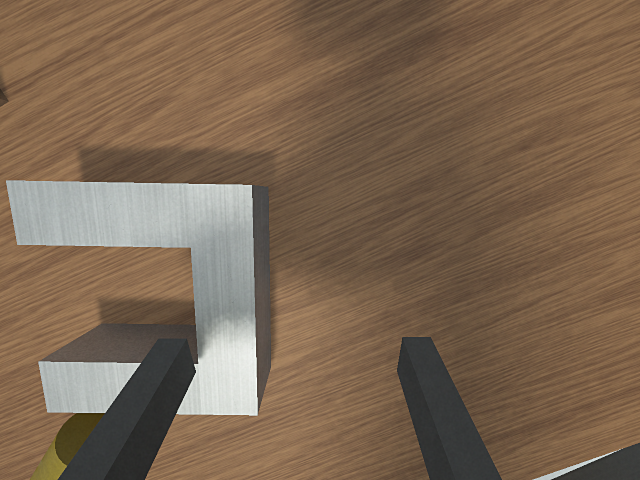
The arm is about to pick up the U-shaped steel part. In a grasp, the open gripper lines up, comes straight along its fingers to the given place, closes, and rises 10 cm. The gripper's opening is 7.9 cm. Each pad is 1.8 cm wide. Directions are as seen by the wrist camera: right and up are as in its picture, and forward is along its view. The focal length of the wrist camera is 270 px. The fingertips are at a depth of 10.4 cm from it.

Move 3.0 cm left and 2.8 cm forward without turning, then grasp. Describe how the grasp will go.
A finger hits the U-shaped steel part on the way in.

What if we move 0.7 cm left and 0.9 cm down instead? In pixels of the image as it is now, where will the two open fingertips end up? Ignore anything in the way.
[174, 376] and [380, 375]

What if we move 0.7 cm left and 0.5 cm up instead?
[173, 339] and [379, 338]
